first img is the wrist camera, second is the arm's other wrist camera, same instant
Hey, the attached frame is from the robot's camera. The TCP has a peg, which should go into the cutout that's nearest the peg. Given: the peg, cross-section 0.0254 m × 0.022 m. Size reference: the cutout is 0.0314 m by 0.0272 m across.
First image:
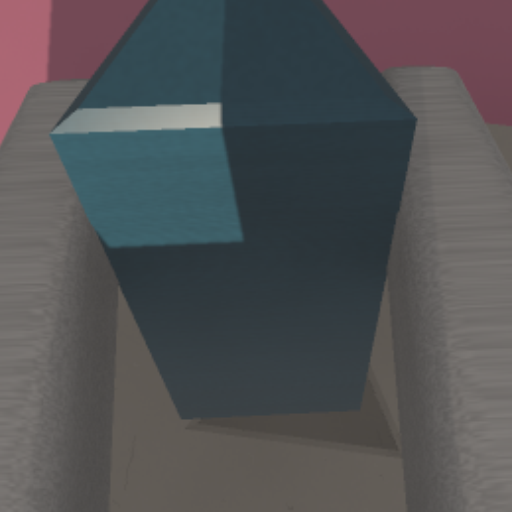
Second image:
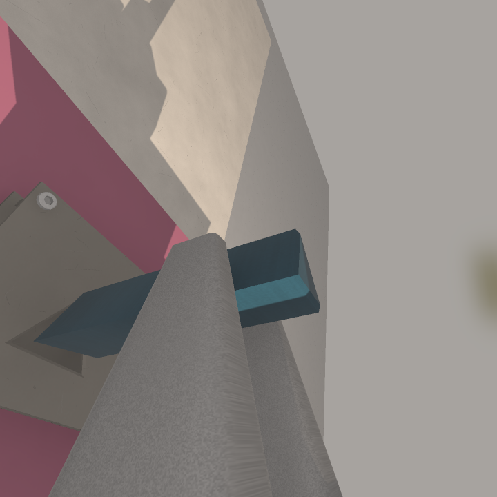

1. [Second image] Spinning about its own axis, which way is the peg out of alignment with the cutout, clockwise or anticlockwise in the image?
It's out anticlockwise.

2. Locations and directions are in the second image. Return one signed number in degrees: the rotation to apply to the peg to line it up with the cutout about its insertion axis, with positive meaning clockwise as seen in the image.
10

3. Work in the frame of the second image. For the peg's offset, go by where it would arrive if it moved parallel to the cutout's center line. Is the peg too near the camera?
Yes

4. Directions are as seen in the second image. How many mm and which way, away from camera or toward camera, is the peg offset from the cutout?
5 mm toward the camera.

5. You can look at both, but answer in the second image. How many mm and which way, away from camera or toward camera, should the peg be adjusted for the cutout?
5 mm away from the camera.

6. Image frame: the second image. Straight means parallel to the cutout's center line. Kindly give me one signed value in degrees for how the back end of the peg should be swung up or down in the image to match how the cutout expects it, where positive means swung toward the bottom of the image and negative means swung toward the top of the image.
+10°

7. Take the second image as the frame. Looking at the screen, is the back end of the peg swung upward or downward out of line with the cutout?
upward

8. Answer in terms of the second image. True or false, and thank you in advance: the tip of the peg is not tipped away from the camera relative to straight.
True

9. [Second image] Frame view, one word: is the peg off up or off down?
up

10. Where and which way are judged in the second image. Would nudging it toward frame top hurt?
Yes
